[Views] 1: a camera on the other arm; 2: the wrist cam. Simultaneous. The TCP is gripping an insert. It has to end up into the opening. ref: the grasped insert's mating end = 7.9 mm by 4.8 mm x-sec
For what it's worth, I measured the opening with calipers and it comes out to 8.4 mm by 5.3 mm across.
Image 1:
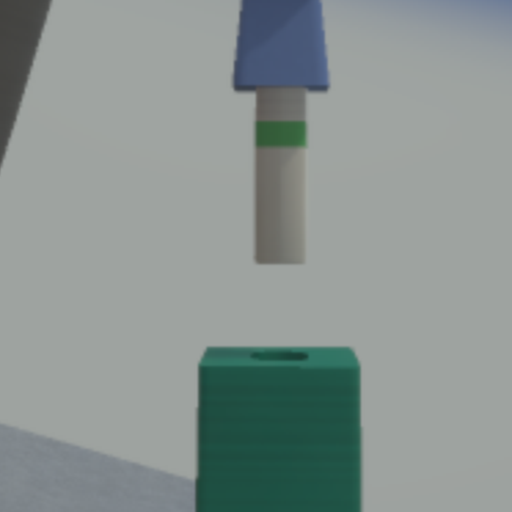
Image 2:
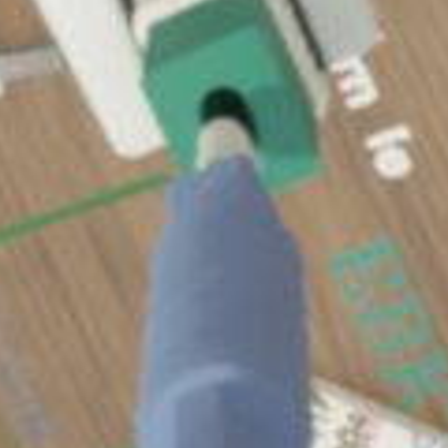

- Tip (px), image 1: (280,262)
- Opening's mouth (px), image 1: (279,356)
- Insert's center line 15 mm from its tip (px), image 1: (280,96)
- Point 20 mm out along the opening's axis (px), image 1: (280,129)
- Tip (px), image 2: (230,155)
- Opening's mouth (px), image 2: (230,124)
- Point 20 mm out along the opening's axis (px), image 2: (228,204)
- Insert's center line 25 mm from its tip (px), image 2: (228,267)
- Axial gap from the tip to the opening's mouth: 8.0 mm
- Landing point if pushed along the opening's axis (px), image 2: (230,125)
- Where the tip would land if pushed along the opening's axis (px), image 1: (279,355)

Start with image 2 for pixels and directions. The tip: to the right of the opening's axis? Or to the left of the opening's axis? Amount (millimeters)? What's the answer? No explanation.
Right, 0.1 mm
